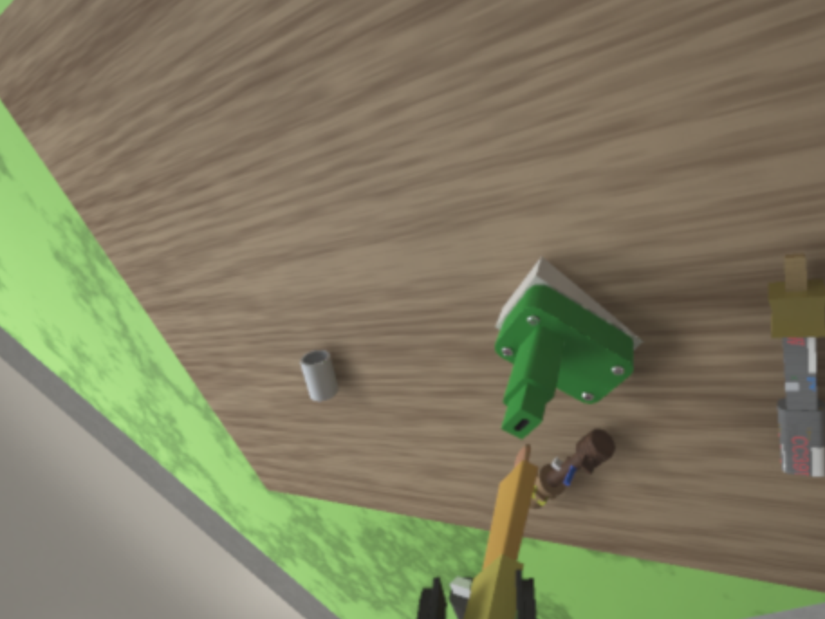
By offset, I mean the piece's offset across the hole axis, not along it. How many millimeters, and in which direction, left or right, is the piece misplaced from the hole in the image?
3 mm, right
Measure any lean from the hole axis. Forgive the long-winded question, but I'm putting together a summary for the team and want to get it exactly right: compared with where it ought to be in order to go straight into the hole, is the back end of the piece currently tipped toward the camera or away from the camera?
Toward
